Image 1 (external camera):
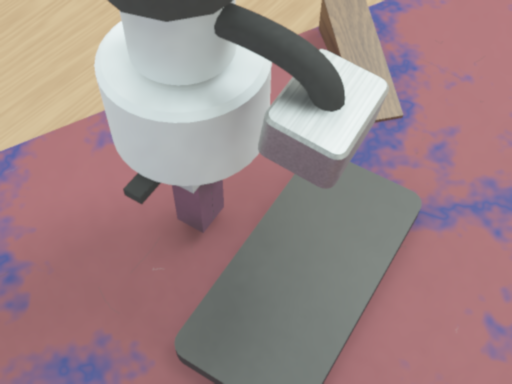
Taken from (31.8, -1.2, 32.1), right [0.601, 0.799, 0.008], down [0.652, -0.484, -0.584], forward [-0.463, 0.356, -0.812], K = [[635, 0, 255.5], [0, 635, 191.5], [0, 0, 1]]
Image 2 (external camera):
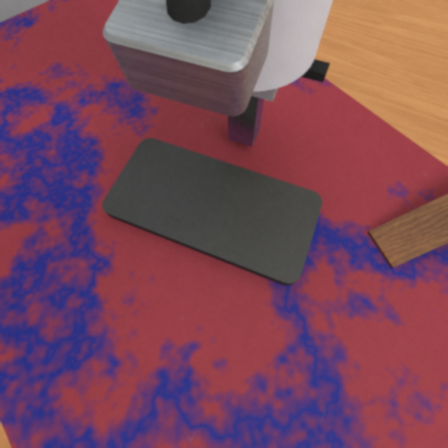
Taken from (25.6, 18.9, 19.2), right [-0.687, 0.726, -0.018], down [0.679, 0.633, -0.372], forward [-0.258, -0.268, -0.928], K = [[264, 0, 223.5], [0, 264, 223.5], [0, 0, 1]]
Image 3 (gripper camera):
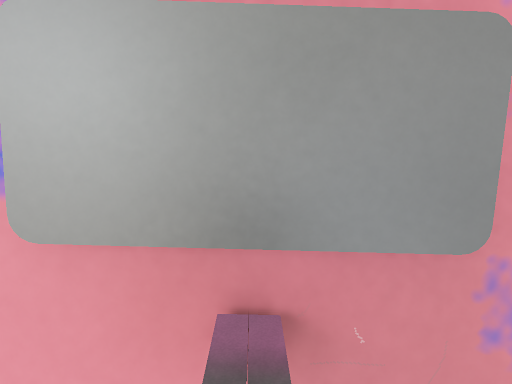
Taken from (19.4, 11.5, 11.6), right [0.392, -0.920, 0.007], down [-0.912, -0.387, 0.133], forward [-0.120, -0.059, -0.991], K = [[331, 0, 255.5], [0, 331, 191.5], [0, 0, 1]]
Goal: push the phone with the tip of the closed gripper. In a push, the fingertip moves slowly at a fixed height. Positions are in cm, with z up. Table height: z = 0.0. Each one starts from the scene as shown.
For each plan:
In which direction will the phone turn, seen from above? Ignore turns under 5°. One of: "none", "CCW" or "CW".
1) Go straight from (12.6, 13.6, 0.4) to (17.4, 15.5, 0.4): CW
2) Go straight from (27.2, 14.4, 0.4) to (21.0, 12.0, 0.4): none
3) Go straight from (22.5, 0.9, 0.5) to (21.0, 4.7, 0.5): none
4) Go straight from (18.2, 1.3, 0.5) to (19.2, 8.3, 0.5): CCW
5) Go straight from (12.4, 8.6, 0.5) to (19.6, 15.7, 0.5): CW
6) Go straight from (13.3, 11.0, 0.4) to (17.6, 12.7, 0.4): CW
